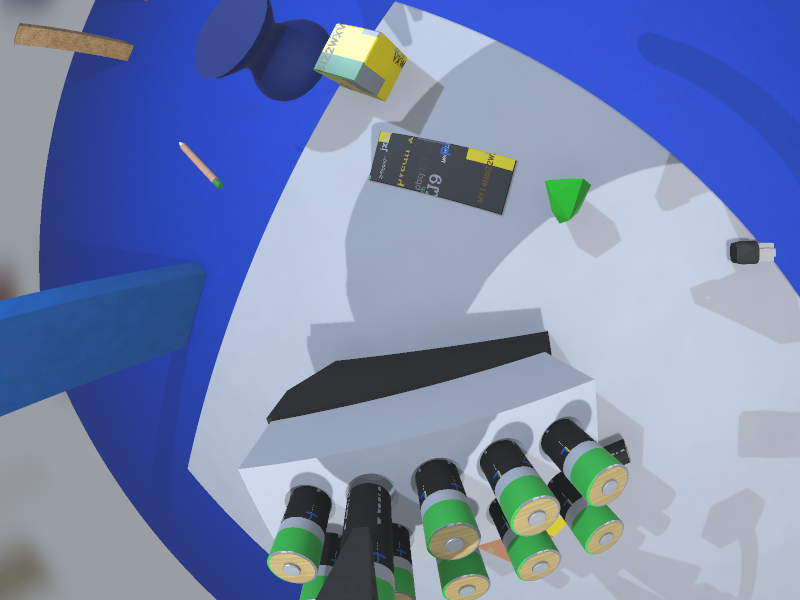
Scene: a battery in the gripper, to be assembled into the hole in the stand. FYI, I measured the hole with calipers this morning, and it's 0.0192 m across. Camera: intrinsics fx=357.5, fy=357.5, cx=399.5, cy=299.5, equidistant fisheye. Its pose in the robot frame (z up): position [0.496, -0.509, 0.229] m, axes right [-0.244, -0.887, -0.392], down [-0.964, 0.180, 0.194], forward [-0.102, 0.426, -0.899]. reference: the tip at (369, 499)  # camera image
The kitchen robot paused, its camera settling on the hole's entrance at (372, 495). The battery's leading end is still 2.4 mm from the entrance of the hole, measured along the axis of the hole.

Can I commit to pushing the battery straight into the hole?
No. Move the battery 0.0013 m to the right and 0.0007 m toward the viewer. Then slide it straight in.
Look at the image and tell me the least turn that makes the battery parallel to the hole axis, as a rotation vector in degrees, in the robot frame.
[0, 0, 0]
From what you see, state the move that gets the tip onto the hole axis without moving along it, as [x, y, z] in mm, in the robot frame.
[0.3, -1.3, -0.6]
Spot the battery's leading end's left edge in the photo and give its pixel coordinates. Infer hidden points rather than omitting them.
(347, 498)
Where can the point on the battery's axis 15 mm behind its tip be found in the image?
(368, 521)
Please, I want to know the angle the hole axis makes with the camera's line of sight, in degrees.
37 degrees
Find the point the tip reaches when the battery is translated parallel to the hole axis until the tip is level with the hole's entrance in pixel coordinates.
(369, 496)
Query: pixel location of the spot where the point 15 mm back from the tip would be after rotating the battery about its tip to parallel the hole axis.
(368, 521)
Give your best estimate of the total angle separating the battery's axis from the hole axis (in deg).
0 degrees
